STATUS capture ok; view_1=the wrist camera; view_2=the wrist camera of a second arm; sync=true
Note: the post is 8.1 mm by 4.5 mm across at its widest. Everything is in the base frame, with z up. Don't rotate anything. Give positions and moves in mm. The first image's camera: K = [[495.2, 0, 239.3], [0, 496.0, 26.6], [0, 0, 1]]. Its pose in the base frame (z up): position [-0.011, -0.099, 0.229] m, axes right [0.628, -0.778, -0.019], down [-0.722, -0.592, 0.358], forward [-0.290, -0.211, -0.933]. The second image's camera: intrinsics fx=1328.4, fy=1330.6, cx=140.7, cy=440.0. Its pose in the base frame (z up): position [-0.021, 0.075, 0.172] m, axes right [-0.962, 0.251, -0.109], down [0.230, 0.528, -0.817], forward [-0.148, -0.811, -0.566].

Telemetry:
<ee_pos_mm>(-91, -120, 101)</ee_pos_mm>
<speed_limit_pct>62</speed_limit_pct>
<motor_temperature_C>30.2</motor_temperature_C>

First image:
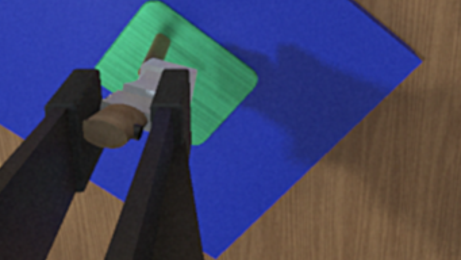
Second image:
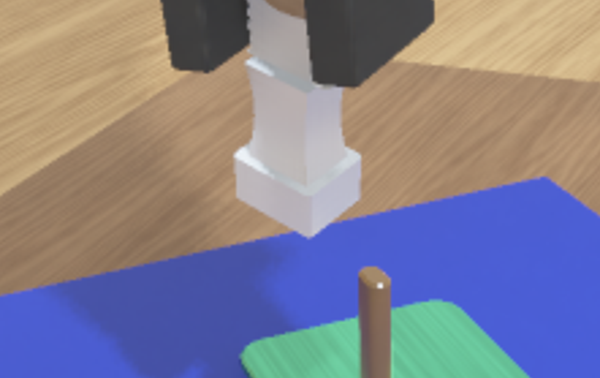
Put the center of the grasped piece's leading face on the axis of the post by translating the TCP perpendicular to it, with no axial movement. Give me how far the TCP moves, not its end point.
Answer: (-12, 6, 0)
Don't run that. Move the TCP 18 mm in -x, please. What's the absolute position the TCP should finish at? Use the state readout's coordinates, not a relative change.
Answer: (-109, -120, 101)
